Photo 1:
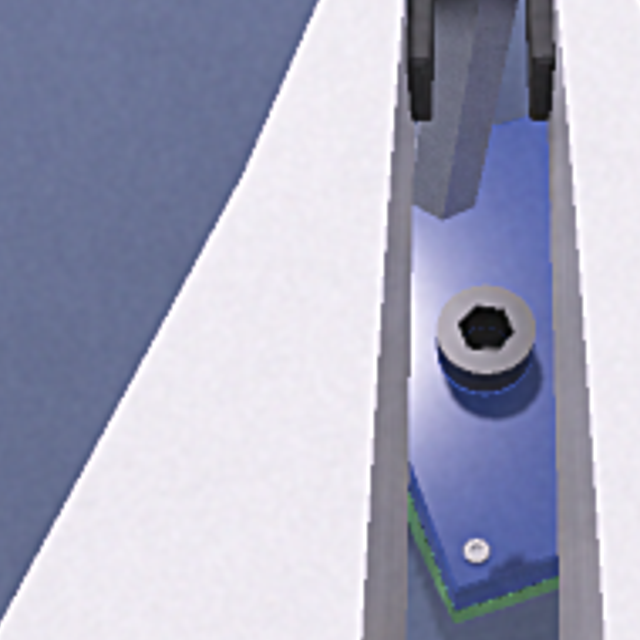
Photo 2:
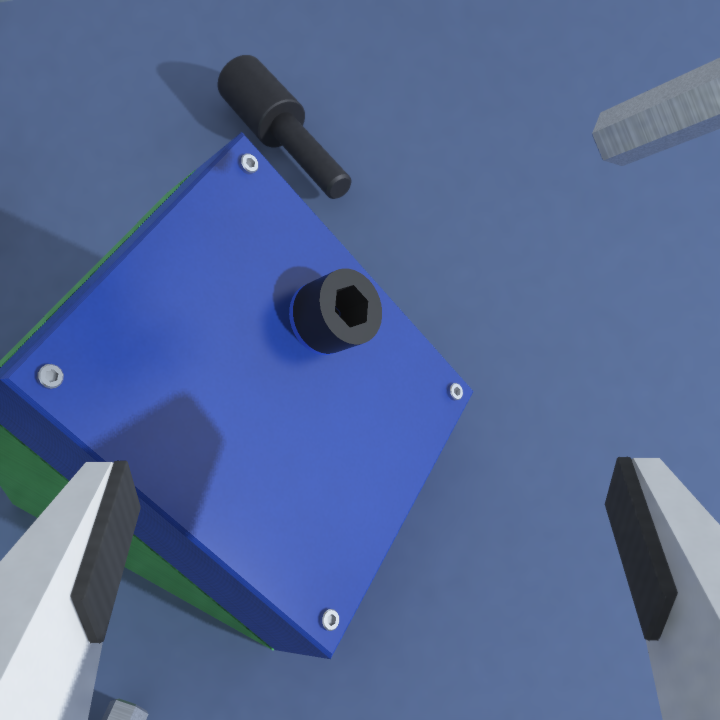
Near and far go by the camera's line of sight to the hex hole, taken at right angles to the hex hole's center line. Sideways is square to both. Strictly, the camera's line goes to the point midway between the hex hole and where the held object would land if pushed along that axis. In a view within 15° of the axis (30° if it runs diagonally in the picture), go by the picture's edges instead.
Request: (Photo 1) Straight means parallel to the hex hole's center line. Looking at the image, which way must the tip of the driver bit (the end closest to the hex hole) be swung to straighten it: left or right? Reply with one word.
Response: right
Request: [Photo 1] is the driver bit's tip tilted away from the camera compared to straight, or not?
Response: no
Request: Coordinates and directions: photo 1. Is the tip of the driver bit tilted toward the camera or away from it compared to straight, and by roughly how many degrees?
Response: Toward the camera, 2.1°
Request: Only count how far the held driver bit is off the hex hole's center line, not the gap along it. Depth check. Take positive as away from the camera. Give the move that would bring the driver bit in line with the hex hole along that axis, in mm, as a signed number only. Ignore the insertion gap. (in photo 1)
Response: +8.1
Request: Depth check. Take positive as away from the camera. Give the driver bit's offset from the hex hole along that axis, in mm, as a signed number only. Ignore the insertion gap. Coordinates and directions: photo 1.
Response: -8.1
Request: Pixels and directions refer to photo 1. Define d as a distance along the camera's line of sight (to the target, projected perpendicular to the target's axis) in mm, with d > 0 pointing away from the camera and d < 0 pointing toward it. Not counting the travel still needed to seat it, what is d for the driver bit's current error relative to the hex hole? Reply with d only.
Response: -8.1
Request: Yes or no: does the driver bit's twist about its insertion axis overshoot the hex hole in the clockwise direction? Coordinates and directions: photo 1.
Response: Yes
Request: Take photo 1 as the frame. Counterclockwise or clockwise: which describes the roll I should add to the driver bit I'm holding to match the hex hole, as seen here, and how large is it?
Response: Counterclockwise, 19.9°.
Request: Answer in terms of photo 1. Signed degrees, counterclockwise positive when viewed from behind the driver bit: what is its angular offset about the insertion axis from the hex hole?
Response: -19.9
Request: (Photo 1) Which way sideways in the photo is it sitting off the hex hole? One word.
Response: left
